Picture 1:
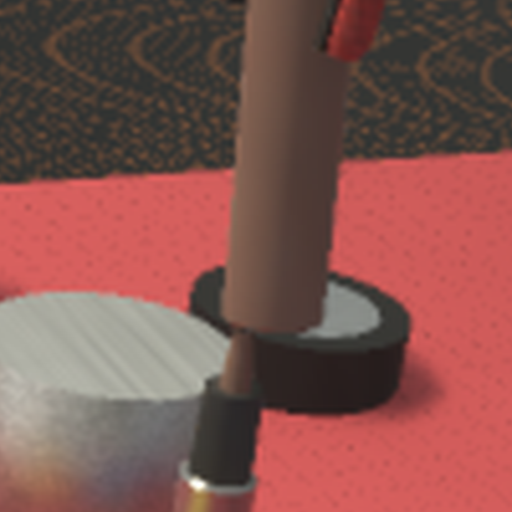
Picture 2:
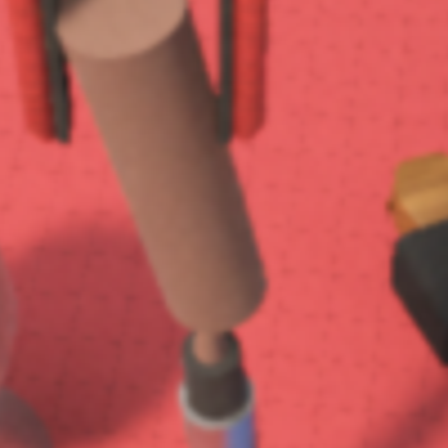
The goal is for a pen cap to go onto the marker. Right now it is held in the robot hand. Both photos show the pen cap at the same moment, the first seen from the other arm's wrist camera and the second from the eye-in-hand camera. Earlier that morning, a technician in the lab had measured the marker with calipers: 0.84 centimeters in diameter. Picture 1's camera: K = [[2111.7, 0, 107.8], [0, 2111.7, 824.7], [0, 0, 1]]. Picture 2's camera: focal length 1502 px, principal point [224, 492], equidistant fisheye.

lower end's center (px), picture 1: [272, 318]
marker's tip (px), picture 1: [245, 328]
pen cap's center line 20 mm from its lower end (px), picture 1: [288, 151]
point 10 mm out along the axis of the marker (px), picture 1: [258, 249]
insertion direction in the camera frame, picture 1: [-0.13, 0.81, 0.57]
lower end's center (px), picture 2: [217, 289]
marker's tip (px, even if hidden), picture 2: [207, 318]
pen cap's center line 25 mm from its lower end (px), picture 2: [176, 168]
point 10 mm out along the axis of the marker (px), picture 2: [202, 273]
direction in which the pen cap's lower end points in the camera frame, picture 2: [0.17, 0.40, 0.90]
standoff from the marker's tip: 1.3 mm
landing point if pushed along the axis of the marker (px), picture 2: [218, 295]
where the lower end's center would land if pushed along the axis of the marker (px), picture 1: [270, 329]
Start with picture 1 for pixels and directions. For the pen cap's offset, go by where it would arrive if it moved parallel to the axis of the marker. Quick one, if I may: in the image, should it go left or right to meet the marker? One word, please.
left
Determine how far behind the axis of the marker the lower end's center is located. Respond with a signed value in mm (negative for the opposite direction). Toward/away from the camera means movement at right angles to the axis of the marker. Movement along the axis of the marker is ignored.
1.4
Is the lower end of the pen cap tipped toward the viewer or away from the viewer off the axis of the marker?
toward
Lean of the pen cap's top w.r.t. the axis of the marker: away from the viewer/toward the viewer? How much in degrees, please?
away, 4.7°
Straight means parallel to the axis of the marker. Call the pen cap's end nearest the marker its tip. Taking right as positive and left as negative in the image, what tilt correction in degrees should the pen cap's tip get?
-4.8°
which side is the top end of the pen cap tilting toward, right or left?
left
